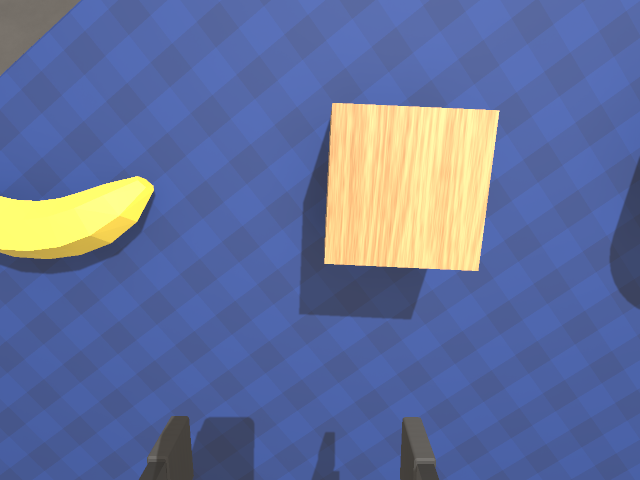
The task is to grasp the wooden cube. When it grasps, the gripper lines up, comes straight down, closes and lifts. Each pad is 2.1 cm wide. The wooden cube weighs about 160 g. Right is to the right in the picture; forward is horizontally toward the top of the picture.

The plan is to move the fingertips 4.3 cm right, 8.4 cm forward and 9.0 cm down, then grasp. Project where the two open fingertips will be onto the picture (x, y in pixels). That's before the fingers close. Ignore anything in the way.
[322, 178] and [461, 177]

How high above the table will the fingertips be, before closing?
2.1 cm

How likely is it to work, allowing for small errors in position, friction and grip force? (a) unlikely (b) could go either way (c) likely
c

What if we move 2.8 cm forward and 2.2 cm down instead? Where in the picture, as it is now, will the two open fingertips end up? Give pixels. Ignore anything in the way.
[205, 340] and [393, 340]
